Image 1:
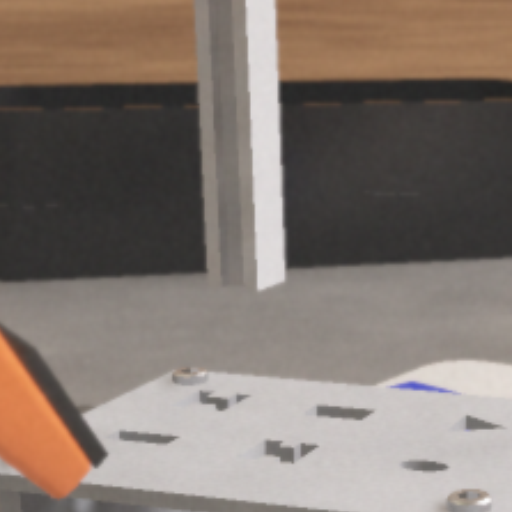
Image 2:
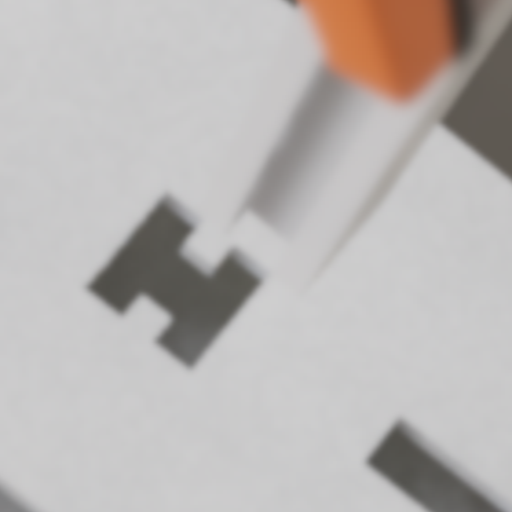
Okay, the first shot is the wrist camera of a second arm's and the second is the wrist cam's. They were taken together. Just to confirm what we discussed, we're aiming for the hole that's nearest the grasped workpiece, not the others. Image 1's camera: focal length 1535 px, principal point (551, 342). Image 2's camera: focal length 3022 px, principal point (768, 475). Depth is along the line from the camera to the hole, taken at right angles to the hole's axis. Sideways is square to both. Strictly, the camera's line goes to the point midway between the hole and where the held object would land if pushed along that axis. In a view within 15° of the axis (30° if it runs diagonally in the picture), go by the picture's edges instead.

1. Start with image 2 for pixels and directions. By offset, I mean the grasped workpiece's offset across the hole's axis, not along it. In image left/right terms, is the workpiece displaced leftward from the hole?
No
